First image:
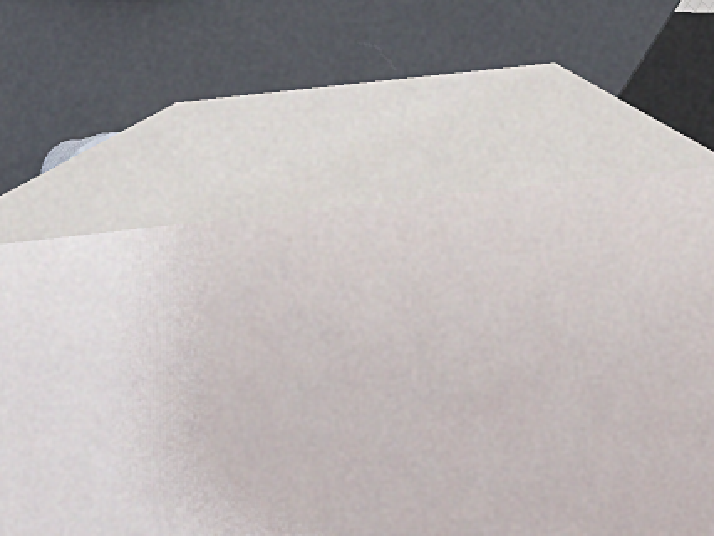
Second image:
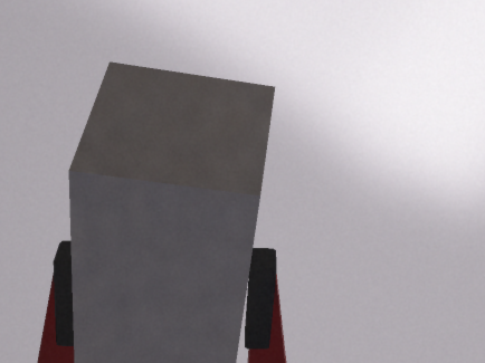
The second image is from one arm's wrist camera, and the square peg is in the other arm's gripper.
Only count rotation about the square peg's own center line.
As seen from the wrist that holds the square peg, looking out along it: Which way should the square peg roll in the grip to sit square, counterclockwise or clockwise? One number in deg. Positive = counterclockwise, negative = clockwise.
-5

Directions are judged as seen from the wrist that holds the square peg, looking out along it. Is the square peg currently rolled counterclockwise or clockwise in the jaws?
counterclockwise

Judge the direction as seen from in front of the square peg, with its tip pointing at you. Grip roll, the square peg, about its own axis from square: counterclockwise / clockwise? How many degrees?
5° clockwise

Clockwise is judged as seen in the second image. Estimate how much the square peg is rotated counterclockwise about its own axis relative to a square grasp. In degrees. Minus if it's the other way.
-5
